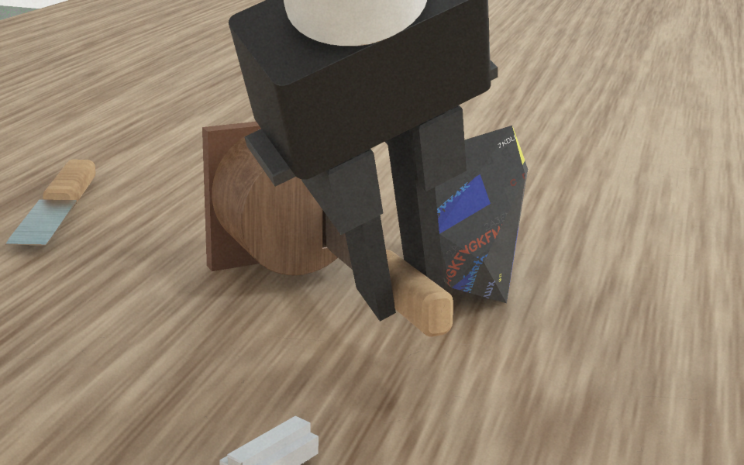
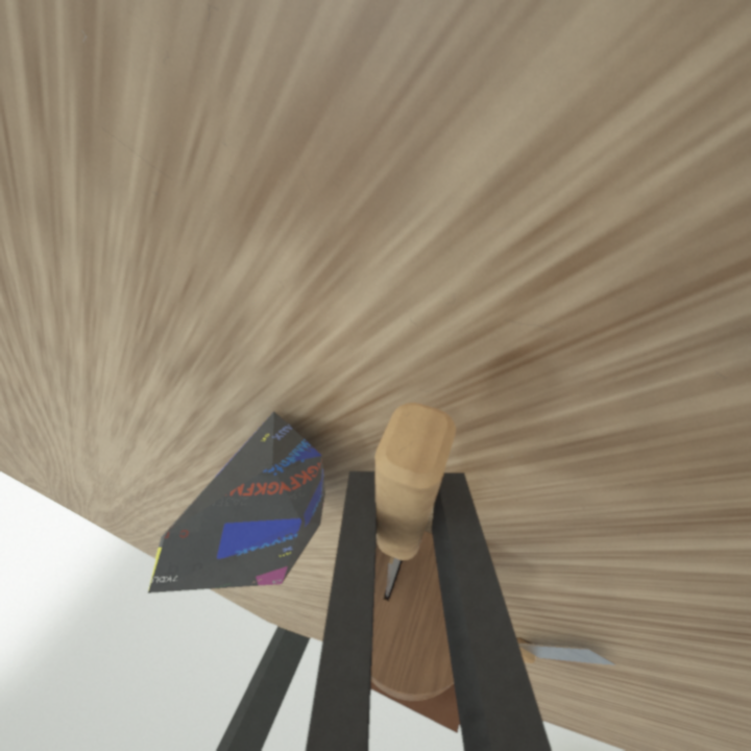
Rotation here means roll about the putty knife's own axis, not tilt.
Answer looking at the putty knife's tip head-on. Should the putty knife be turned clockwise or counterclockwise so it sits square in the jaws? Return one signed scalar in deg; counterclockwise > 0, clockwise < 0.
-20
